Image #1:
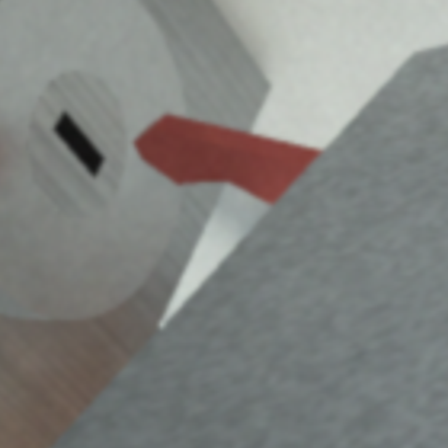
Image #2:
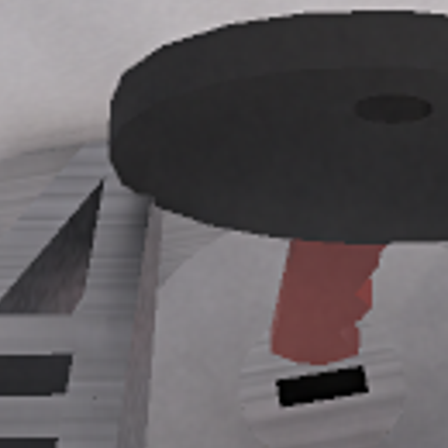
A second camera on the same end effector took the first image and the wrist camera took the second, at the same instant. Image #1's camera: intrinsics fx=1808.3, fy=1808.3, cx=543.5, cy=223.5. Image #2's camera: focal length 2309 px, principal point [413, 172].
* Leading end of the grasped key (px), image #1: [143, 143]
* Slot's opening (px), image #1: [79, 144]
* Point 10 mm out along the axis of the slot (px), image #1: [176, 145]
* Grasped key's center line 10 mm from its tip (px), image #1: [240, 166]
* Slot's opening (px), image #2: [322, 386]
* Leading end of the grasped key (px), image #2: [312, 351]
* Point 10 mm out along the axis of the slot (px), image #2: [319, 330]
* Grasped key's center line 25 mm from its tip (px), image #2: [343, 246]
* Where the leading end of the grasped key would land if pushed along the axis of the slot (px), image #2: [315, 391]
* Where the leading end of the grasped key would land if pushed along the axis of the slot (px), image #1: [74, 142]
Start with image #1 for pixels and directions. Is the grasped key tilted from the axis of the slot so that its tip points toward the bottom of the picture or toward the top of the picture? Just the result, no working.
Up
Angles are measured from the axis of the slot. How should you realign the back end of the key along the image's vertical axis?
Tilt it up
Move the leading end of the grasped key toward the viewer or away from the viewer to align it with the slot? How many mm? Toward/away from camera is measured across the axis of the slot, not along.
Away, 0.6 mm
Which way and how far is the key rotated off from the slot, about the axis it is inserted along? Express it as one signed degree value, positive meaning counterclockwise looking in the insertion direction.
-10.4°
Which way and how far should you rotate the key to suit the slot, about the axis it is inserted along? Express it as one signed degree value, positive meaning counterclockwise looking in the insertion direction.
+10.4°
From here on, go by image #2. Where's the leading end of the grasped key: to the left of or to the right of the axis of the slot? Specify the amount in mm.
Left, 0.5 mm
